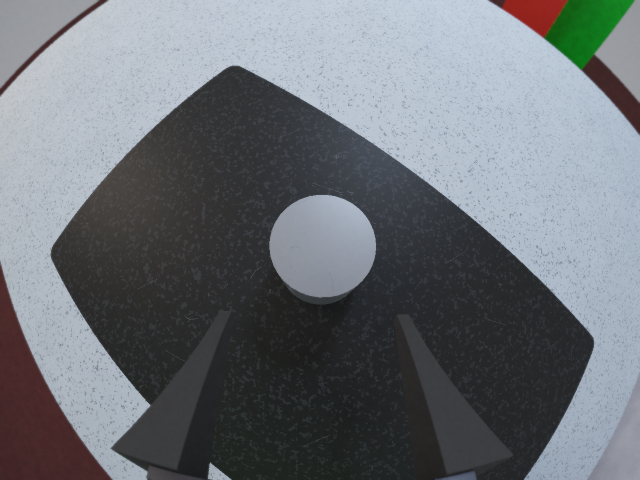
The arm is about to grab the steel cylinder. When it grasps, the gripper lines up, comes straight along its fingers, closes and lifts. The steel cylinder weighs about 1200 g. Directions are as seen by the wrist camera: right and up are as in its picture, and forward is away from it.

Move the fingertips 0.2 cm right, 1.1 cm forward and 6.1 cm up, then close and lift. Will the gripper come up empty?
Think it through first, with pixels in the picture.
Open fingertips: (241, 198) and (394, 201)
Their height above the table: 6.8 cm
Way in: clear.
Between the pads: nothing. They close 1.8 cm to the side of it.
Answer: Yes

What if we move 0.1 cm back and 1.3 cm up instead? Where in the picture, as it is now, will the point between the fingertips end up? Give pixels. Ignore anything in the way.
(313, 292)

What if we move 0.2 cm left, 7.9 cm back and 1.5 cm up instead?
(298, 344)

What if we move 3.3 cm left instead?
(250, 316)

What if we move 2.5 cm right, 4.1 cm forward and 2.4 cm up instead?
(354, 263)
